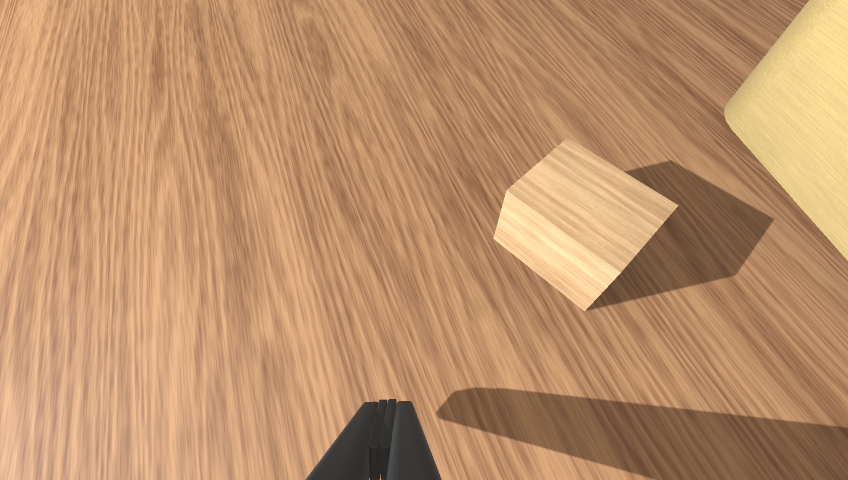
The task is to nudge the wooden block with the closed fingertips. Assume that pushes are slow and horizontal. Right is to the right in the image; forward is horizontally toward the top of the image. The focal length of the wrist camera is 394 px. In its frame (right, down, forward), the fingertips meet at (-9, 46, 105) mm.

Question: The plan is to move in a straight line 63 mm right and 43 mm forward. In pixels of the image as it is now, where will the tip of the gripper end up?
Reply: (591, 266)

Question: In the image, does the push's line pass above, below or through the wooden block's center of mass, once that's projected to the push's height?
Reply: Below it

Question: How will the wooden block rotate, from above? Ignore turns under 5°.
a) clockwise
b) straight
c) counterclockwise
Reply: c

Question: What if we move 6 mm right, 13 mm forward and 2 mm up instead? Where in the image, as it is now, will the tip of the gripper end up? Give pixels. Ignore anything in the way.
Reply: (412, 360)

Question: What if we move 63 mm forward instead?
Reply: (396, 217)
